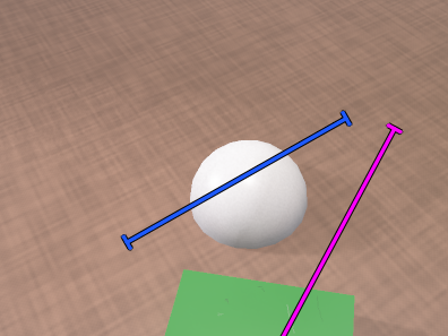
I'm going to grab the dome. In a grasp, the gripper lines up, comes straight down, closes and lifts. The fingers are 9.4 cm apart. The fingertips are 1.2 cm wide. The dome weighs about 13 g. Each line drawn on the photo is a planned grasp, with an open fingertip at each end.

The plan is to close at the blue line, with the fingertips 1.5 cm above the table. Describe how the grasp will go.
It slips out of the fingers as they lift.
